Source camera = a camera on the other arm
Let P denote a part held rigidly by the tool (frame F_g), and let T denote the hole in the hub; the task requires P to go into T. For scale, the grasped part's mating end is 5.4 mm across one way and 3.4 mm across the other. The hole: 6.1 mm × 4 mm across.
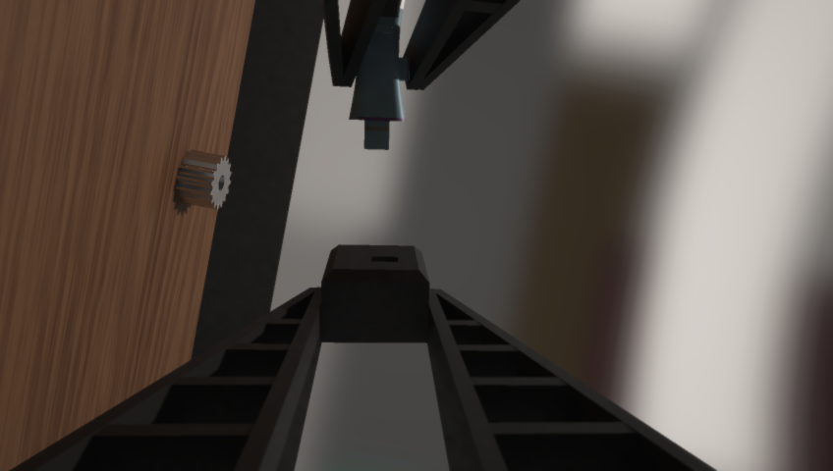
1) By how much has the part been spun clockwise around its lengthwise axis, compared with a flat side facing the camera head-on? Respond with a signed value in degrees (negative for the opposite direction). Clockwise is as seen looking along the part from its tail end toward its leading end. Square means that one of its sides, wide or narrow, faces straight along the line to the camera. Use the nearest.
-0.5

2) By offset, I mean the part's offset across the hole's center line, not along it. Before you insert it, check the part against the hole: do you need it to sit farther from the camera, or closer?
Closer

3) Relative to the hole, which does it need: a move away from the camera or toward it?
toward

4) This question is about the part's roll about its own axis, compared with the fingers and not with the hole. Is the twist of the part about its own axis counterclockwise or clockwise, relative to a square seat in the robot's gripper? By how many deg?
16.7 degrees clockwise

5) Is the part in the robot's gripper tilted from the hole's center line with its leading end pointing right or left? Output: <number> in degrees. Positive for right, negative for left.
-0.1

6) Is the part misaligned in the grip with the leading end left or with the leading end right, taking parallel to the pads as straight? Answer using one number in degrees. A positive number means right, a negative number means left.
-0.3

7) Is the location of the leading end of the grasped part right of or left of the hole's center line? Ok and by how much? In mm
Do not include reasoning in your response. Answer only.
2.3 mm left

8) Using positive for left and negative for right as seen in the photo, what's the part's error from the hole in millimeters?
+2.3 mm
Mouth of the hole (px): (384, 259)
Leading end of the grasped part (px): (376, 149)
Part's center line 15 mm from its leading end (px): (377, 78)
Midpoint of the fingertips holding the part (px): (376, 74)
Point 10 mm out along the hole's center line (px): (385, 216)
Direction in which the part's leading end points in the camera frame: [-0.03, 0.98, 0.20]
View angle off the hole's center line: 73.5 degrees
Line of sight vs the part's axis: 86.6 degrees
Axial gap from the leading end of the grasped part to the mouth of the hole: 24.6 mm
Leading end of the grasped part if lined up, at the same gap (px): (387, 150)
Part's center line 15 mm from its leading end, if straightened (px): (377, 78)
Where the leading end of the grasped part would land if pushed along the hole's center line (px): (374, 257)
